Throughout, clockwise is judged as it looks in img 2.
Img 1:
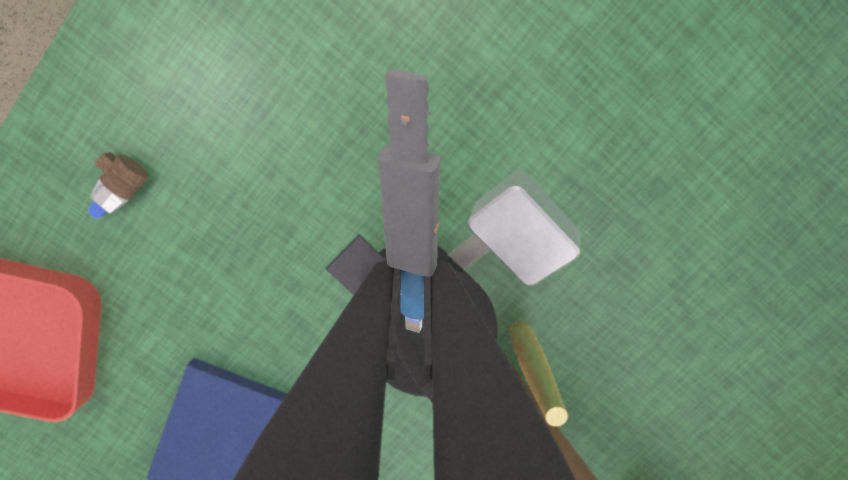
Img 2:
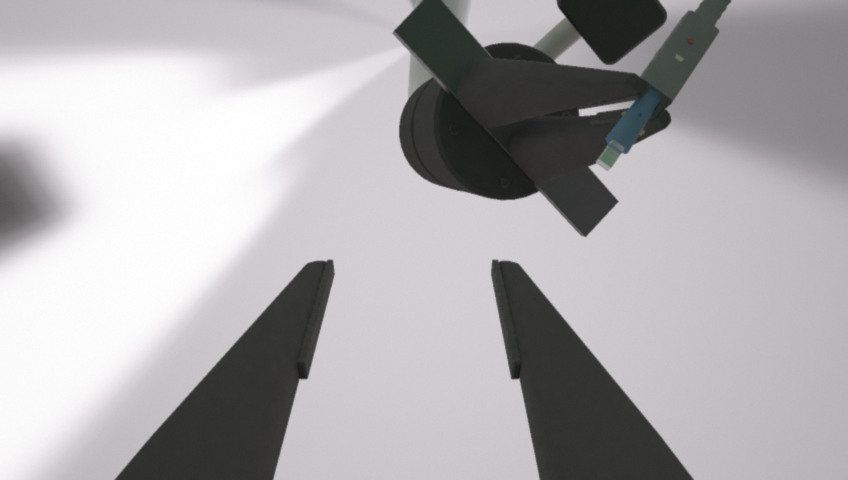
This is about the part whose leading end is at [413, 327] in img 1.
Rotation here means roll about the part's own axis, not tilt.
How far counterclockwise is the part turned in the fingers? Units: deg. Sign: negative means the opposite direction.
19.1
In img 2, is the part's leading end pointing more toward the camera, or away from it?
toward
